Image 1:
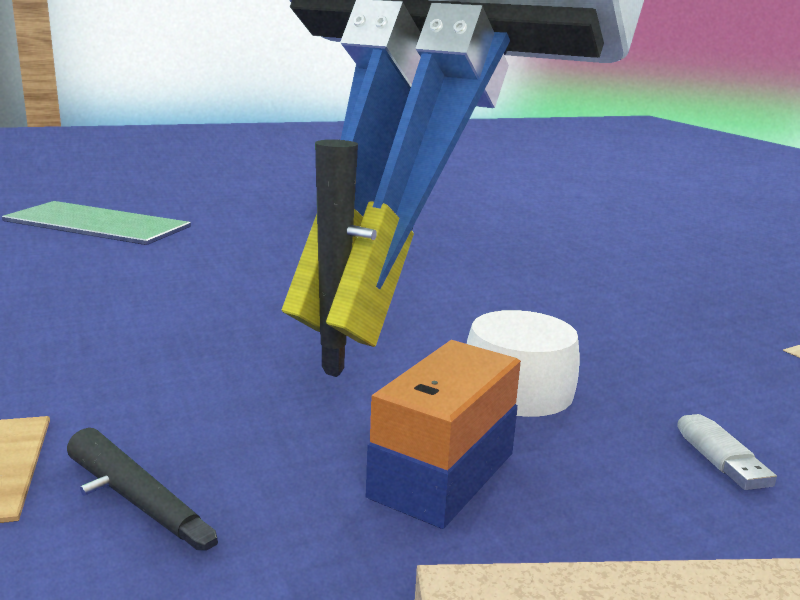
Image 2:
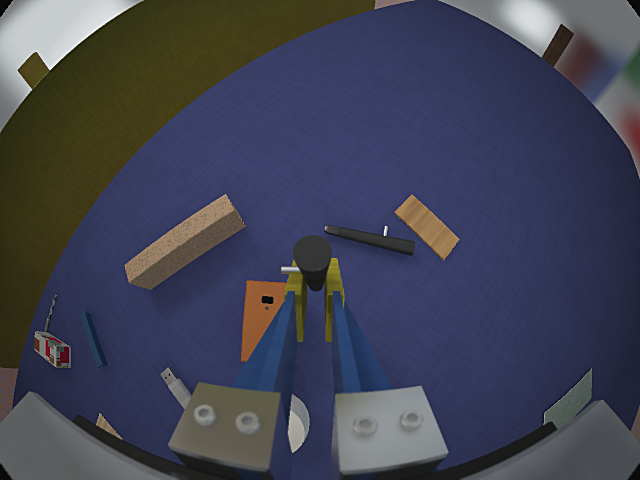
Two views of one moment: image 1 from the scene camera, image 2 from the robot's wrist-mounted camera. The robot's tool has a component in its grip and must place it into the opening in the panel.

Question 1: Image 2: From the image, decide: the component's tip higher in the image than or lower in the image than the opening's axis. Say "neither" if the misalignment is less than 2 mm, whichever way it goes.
higher

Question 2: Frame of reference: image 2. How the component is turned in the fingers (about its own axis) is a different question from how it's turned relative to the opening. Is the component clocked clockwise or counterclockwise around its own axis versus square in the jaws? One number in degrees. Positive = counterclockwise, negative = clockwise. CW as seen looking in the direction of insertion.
0

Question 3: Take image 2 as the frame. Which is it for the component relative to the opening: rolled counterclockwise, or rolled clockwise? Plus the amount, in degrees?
2° counterclockwise

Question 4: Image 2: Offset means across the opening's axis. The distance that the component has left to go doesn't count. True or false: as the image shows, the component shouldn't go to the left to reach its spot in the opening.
False

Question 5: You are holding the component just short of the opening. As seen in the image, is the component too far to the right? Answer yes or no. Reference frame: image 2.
Yes
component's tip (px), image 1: (332, 374)
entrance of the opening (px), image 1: (426, 389)
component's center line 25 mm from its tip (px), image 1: (334, 300)
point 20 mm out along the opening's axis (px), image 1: (430, 329)
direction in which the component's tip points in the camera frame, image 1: [-0.05, 0.93, 0.36]
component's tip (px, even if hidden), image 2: (316, 287)
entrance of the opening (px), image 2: (267, 299)
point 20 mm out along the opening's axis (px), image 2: (259, 296)
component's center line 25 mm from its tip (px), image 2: (315, 280)
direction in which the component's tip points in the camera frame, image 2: [0.00, 0.34, 0.94]
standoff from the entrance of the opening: 0 mm
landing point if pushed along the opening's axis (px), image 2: (316, 287)
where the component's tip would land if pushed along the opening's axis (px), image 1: (332, 375)
